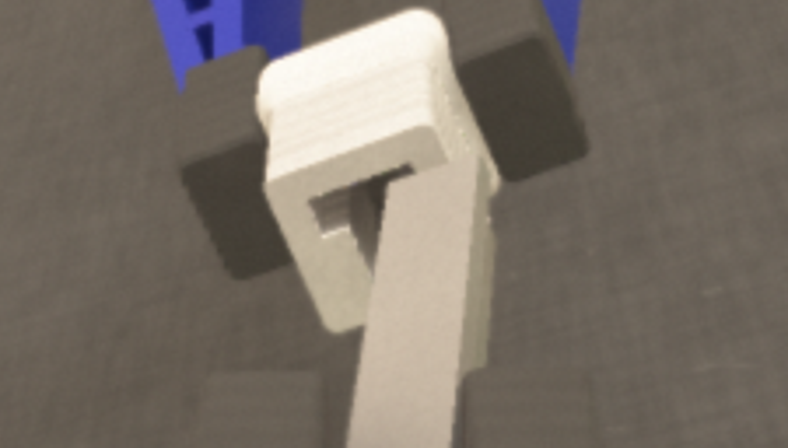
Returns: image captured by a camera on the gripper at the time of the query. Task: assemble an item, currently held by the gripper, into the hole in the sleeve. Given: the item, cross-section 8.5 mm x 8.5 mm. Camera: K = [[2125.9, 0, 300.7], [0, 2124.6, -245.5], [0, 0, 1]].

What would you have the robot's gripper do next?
Swing the item's back end 7° right and 10° towards the camera, pivoting on its tip. Turn it 4° clockwise, as seen from its back end. Move the item 7 mm left and 4 mm away from the camera. Then guide it straight in.
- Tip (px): (455, 206)
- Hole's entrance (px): (379, 229)
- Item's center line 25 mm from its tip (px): (432, 410)
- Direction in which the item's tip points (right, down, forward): [0.13, -0.42, 0.90]
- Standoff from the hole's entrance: 3 mm
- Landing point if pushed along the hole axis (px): (453, 188)
